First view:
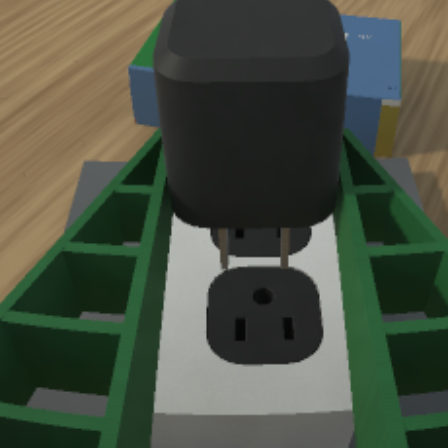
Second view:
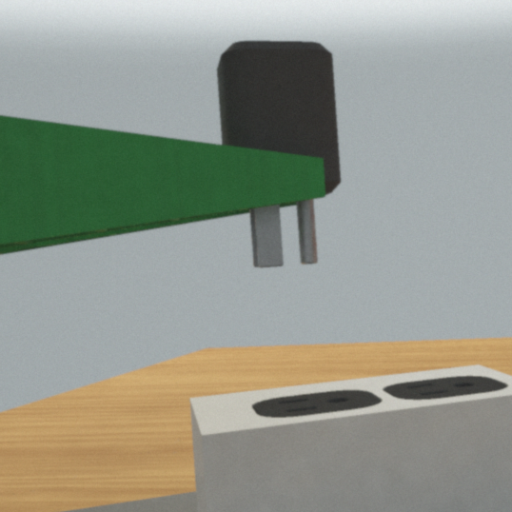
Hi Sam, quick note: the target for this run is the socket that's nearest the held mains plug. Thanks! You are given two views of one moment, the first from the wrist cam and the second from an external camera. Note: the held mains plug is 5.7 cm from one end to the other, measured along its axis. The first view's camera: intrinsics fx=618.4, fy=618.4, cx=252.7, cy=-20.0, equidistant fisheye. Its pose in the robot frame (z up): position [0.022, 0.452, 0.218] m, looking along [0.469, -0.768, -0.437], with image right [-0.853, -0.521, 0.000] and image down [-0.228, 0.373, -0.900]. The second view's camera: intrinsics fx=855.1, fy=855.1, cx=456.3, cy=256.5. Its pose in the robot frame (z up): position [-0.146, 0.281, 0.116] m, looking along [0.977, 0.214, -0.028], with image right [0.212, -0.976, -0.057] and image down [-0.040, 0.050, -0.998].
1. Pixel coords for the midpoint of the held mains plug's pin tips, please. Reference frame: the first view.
[254, 241]

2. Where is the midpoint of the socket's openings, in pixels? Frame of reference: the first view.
[264, 312]

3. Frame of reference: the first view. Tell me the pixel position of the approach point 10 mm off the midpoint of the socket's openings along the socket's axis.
[264, 292]

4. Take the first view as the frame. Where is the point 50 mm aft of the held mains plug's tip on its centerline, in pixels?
[251, 55]

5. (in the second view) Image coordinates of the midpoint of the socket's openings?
[316, 402]

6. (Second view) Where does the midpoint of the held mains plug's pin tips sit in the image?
[287, 265]

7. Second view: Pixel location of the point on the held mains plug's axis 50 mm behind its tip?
[274, 79]

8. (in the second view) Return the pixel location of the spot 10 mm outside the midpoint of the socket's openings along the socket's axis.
[314, 365]

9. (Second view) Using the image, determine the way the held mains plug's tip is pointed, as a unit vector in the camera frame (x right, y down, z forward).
[0.07, 1.00, 0.02]

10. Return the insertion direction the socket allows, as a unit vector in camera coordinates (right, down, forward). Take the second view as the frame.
[0.06, 1.00, 0.03]

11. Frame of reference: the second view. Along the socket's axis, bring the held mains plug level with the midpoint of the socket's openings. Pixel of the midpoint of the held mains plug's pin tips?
[296, 403]

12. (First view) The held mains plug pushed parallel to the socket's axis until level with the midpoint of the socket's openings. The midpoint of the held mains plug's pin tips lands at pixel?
[254, 328]

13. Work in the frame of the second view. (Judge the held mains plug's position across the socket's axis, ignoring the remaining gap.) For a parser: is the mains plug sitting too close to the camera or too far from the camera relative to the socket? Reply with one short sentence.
It is too far from the camera.

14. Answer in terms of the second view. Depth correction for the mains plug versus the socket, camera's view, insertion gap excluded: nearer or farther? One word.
nearer

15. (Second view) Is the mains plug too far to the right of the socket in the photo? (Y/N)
N

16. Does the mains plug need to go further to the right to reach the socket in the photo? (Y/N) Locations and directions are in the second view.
Y

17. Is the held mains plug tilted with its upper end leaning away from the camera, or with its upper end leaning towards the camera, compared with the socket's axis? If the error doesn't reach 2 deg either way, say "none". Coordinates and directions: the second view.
none
